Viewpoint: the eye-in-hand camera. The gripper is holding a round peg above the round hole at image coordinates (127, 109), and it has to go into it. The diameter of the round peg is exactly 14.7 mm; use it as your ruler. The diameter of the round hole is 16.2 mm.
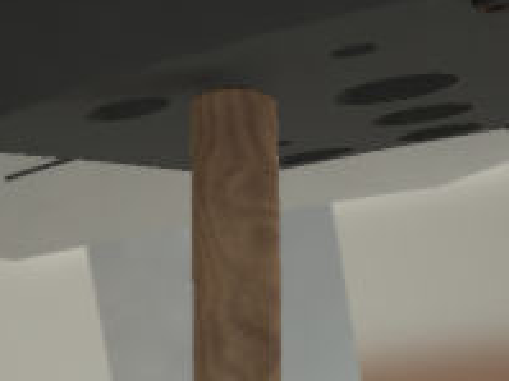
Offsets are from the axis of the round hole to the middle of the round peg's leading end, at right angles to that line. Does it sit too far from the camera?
No.
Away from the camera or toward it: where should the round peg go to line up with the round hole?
Away from it
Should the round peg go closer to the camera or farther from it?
Farther
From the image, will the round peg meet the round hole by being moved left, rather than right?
Yes
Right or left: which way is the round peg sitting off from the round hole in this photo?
right
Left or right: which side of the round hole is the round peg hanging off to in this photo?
right
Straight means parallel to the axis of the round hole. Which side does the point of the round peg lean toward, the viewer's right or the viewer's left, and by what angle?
The viewer's right, 10°
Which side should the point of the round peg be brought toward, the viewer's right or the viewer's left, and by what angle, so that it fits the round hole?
The viewer's left, 10°
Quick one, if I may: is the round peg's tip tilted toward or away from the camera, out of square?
Away
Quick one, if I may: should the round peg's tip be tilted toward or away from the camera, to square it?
Toward
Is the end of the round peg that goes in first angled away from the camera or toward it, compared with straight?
away
